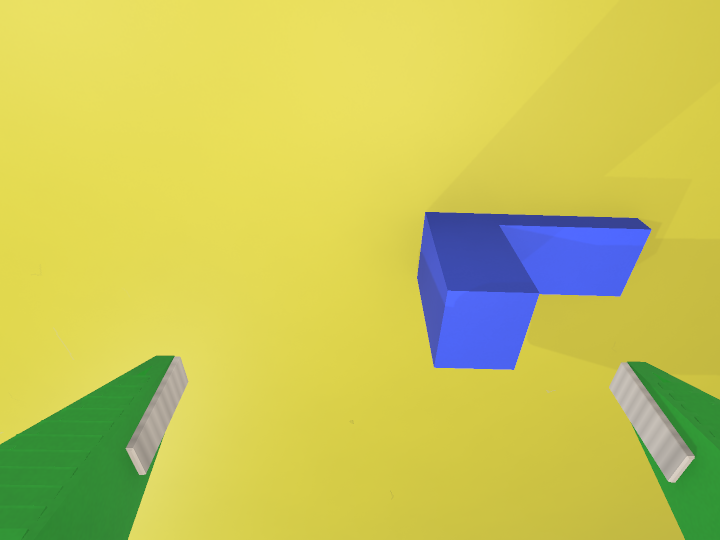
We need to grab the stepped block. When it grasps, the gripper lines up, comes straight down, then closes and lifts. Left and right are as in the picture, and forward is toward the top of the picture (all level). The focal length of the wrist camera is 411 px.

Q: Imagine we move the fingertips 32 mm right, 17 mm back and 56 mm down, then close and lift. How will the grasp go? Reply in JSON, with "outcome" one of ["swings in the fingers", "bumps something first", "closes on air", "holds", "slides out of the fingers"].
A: {"outcome": "holds"}

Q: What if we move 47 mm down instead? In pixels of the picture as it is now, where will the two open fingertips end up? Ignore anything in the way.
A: (233, 268) and (546, 272)

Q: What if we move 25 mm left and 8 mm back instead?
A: (98, 389) and (509, 394)
